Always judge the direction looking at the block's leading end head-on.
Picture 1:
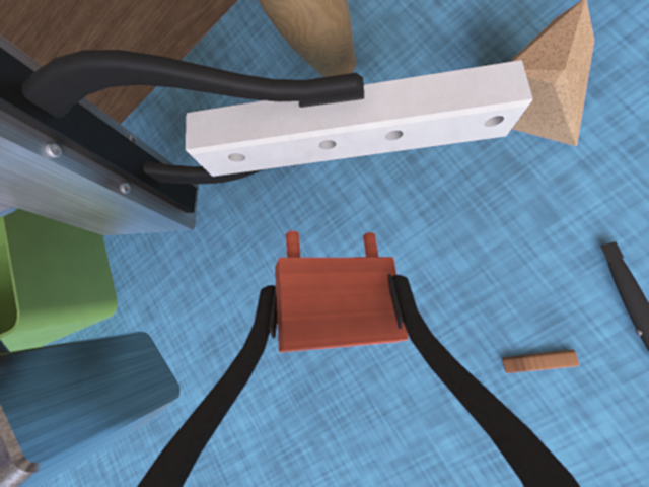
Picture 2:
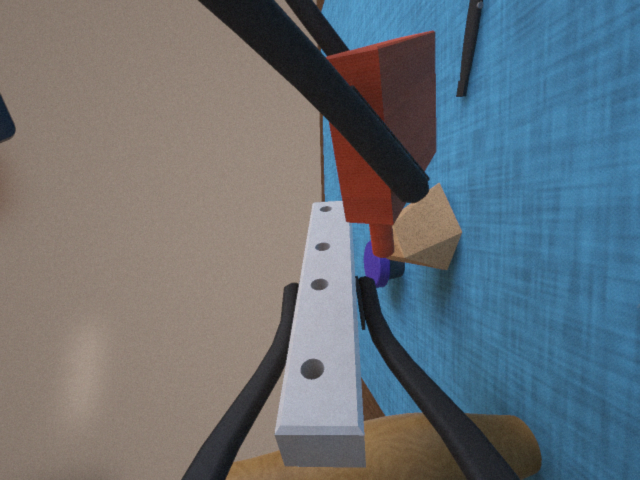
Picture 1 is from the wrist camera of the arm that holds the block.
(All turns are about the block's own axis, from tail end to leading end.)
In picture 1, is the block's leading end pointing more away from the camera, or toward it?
away
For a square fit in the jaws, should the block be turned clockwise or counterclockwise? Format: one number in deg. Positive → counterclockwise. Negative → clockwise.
-21
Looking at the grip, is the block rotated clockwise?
no
